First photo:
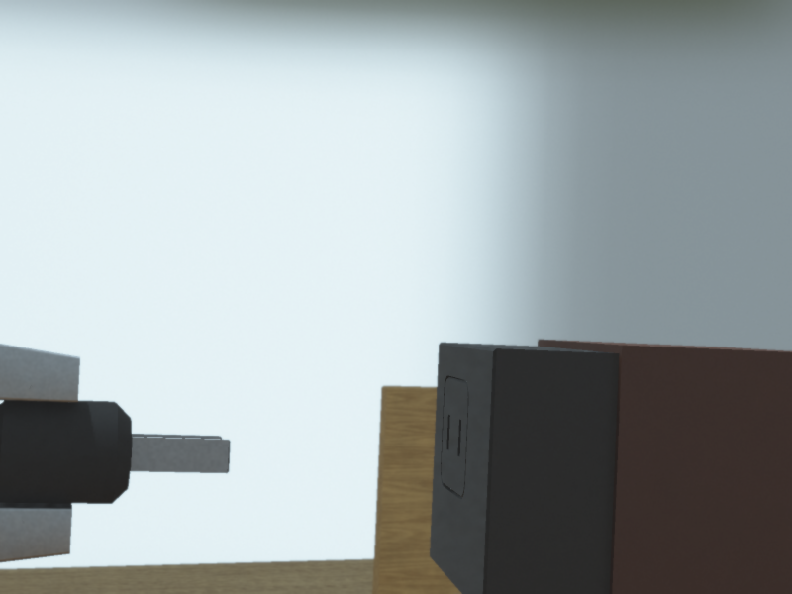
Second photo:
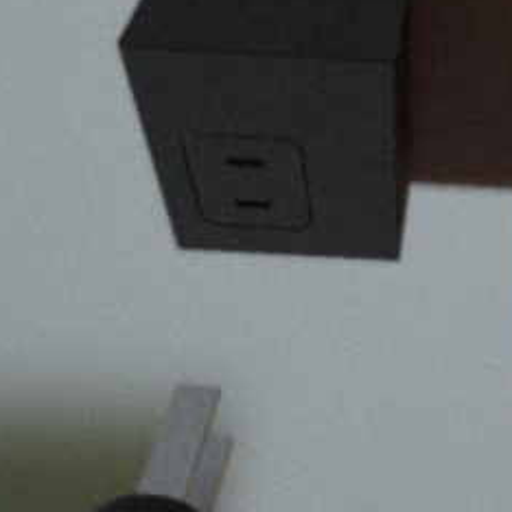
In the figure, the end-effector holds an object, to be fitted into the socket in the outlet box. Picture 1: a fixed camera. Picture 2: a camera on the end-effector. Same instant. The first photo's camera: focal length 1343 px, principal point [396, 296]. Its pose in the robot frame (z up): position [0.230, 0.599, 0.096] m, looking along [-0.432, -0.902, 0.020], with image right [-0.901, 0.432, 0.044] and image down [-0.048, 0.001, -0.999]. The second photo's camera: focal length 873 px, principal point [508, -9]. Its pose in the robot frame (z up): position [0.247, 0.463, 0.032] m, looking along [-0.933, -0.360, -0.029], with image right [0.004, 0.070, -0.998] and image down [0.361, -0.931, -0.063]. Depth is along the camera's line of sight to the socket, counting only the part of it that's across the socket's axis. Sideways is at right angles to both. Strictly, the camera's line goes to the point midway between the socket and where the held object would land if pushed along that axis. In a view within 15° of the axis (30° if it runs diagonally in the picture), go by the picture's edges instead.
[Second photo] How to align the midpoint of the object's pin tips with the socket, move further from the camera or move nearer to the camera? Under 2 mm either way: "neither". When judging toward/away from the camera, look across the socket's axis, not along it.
further
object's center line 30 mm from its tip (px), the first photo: [63, 450]
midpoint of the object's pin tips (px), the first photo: [225, 454]
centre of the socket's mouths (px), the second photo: [249, 184]
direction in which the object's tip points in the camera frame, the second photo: [0.01, -0.54, 0.84]

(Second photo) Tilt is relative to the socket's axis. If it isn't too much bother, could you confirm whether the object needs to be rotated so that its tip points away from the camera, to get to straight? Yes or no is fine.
No

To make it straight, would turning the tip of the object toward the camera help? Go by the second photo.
Yes
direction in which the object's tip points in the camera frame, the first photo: [0.97, 0.05, 0.25]
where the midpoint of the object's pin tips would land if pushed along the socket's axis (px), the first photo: [455, 461]
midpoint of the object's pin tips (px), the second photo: [206, 412]
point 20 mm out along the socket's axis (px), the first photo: [353, 431]
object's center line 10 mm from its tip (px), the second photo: [184, 478]
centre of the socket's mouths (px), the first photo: [453, 435]
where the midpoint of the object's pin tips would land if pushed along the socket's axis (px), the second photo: [273, 176]

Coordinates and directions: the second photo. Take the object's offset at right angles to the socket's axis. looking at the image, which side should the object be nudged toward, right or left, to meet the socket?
left

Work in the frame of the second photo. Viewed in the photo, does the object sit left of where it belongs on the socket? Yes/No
No
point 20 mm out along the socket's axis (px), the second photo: [221, 276]

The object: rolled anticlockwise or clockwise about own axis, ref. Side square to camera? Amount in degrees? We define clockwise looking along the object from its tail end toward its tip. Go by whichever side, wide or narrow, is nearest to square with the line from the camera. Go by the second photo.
anticlockwise, 19 degrees

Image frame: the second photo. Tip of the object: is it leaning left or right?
Right.
